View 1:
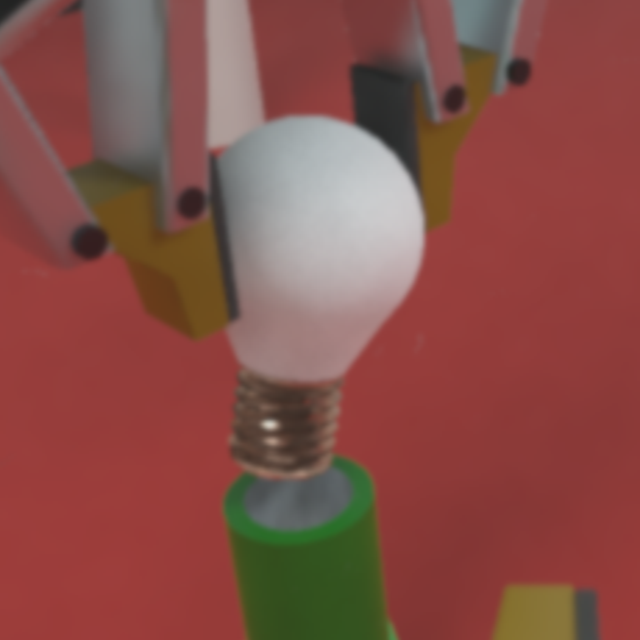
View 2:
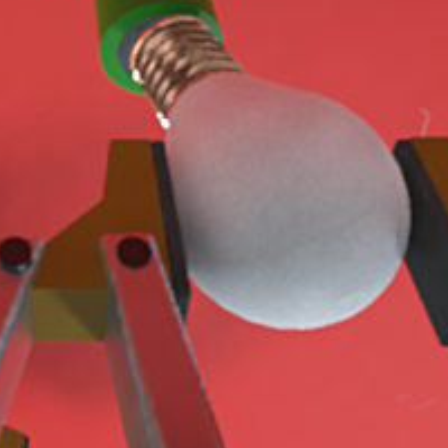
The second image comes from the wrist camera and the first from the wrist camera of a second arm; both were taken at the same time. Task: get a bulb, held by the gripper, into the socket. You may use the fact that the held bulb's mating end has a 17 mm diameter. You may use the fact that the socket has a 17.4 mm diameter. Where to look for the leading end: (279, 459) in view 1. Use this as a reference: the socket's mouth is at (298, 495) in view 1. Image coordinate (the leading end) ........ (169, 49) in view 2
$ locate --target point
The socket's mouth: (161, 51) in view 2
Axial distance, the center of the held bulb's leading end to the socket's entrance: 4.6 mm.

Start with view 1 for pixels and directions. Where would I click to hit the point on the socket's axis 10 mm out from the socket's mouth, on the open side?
(291, 444)
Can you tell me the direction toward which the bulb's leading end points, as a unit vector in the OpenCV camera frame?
[-0.16, 0.93, 0.31]
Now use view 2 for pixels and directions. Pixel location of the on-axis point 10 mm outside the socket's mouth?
(168, 86)
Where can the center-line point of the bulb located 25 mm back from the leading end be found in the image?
(236, 143)
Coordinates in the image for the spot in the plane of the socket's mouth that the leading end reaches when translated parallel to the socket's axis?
(165, 33)
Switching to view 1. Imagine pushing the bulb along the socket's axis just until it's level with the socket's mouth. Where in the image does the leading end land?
(282, 482)
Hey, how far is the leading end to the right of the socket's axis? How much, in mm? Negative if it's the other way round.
-2
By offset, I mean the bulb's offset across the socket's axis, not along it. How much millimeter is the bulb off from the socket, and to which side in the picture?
2 mm to the left
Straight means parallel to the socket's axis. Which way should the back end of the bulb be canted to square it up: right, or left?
It should be canted left.
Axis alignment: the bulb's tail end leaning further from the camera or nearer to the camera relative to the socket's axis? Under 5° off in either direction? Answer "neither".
Further
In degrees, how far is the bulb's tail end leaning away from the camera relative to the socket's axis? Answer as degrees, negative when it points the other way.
+10.4
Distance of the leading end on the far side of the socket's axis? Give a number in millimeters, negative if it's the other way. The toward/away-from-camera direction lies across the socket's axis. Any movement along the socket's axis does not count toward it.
+4
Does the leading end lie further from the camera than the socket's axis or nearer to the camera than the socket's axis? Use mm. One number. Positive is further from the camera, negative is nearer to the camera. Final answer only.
+4
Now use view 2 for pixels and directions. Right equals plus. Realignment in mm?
-2 mm
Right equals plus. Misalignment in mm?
2 mm
